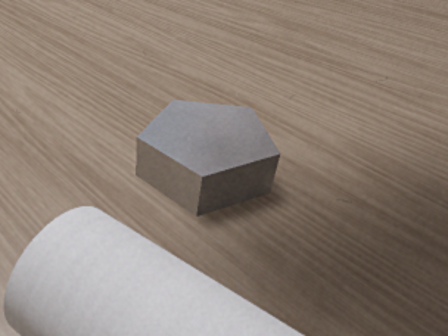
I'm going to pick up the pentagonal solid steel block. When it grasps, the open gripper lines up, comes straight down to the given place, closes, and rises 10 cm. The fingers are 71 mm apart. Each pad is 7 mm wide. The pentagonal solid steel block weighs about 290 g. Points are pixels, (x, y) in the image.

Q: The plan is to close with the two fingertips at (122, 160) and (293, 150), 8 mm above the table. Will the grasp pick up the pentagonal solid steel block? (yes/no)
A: yes
